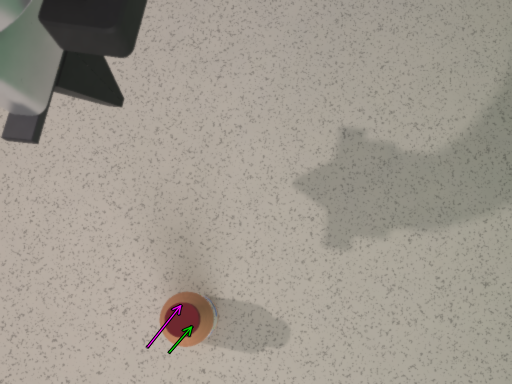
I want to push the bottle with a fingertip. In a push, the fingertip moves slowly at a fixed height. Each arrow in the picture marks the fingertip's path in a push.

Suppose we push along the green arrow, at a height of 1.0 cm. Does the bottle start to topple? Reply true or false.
false
